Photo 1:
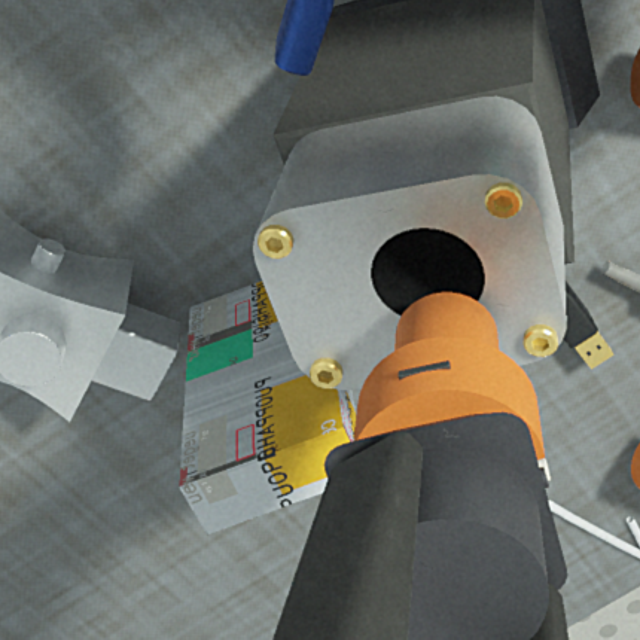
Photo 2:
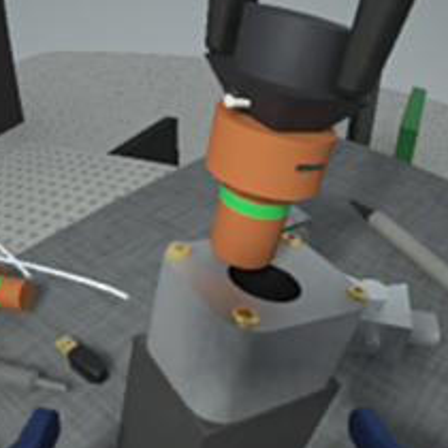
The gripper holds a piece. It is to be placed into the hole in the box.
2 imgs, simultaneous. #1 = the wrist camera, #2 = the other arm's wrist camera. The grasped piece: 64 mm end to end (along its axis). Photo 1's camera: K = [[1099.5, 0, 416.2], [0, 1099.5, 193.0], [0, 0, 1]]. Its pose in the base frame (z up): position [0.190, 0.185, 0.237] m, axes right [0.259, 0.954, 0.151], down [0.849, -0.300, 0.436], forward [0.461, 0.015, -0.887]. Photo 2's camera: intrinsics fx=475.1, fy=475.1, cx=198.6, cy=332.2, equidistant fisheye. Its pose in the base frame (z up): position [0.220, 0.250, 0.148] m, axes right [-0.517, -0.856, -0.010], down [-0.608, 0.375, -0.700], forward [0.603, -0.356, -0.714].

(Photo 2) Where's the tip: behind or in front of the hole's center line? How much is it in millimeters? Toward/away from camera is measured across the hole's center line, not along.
behind, 6.8 mm

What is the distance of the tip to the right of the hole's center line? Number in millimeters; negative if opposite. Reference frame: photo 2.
-8.4

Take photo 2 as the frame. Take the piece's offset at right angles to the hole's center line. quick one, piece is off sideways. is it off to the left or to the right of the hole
to the left

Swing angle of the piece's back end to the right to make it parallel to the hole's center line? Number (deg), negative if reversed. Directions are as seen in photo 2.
1

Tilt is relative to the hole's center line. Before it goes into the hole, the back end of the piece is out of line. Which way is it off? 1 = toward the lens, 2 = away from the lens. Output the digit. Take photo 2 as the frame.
1

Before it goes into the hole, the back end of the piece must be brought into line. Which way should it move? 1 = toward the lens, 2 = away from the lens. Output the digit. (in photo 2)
2
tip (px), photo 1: [446, 334]
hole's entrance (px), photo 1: [427, 276]
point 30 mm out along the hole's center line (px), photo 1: [410, 385]
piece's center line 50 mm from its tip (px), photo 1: [448, 523]
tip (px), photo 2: [242, 249]
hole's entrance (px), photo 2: [265, 280]
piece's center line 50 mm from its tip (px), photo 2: [288, 73]
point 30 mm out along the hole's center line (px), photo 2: [299, 176]
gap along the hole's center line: 3.4 mm
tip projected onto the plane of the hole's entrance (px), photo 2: [239, 259]
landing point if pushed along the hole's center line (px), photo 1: [447, 323]
